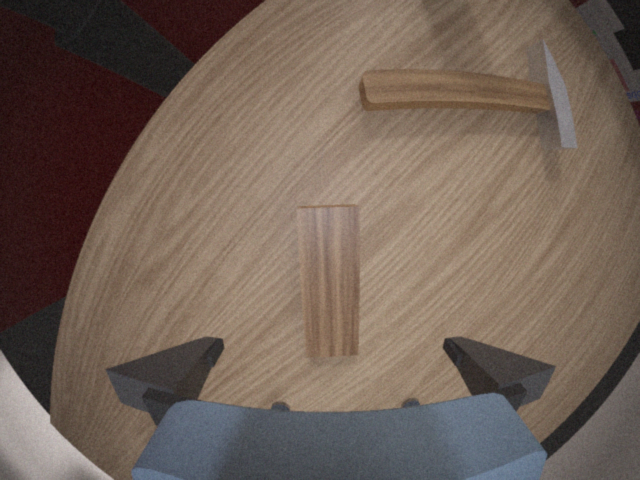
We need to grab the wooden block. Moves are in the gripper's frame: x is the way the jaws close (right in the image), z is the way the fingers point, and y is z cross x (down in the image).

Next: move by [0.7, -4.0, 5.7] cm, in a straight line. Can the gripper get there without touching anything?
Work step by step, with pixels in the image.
Path of the gripper's tip: [336, 349] to [344, 235]
Height above the table: 9.4 cm to 3.8 cm
Nothing is in the way.
Answer: Yes

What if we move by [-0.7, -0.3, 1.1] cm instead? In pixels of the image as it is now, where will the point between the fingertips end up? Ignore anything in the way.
[320, 329]

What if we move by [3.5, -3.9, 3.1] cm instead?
[404, 246]

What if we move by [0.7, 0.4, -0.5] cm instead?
[353, 362]

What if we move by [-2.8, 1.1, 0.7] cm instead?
[276, 358]

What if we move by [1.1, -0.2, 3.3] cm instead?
[353, 311]

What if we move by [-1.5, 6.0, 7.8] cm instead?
[309, 354]

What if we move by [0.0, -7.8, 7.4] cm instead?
[332, 171]

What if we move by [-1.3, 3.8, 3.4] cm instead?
[309, 366]
